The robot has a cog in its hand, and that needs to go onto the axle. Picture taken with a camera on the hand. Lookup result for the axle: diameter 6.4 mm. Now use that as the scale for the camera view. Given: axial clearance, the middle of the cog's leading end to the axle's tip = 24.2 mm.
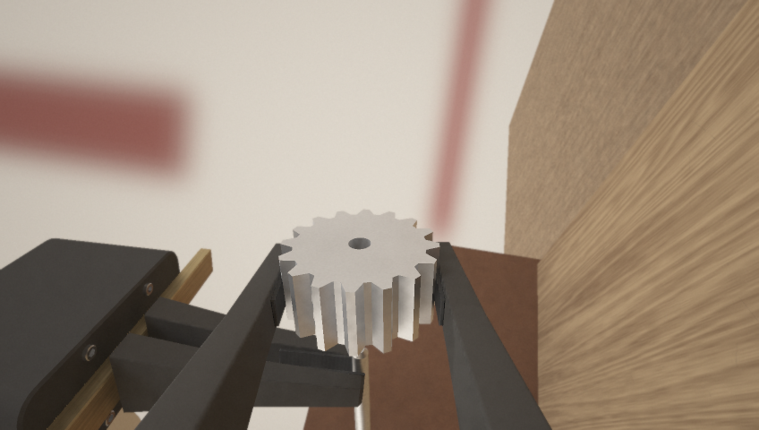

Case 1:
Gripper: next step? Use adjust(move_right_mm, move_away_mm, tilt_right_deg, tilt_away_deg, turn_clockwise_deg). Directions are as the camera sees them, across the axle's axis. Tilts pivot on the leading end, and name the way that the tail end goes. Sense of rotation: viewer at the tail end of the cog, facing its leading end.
adjust(-1.4, 1.8, 0, 0, 0)
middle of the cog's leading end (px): (361, 300)
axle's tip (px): (359, 349)
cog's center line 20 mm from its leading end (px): (359, 249)
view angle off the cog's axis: 51.7°
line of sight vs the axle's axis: 45.1°
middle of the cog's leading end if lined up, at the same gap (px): (357, 297)
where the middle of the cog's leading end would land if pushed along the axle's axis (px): (363, 353)
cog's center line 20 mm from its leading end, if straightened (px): (359, 249)
